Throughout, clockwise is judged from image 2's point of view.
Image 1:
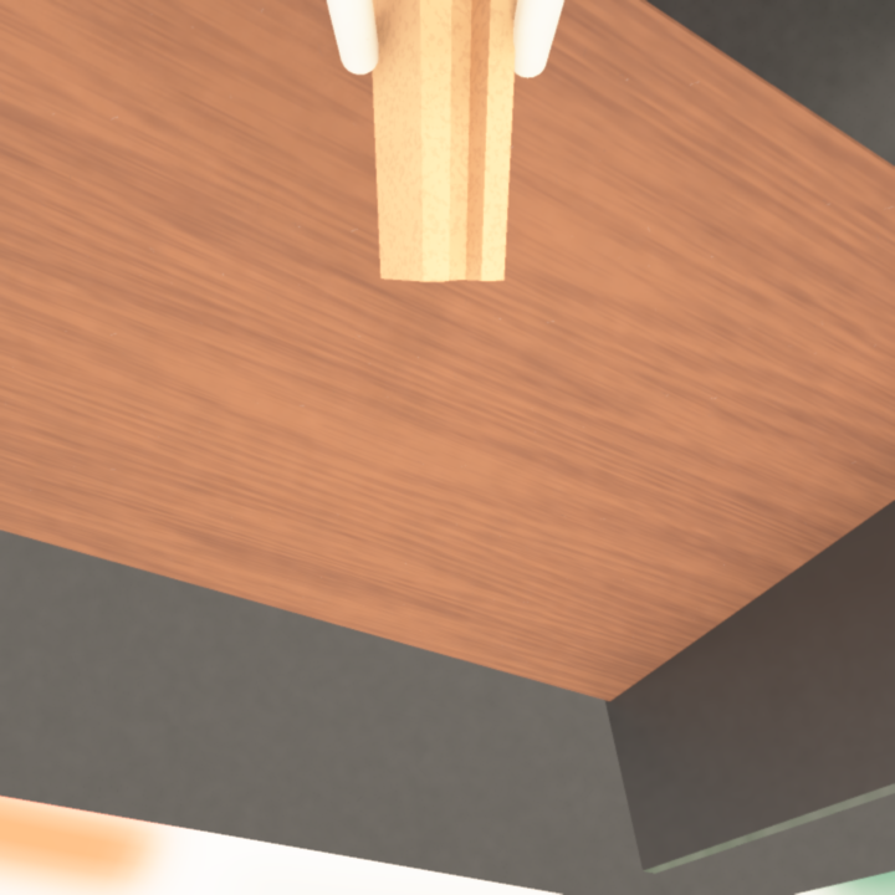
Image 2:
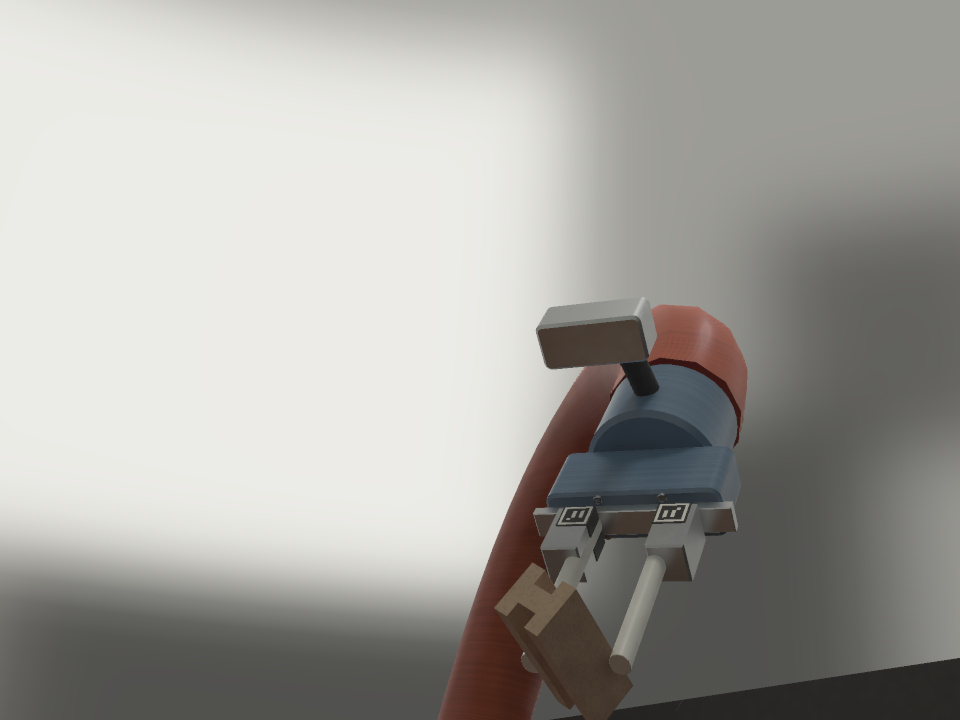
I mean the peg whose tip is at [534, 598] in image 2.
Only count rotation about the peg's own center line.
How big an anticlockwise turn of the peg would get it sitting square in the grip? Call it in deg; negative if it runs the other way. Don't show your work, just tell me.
30
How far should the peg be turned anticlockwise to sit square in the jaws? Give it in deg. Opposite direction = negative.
30
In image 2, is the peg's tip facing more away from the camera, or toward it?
toward
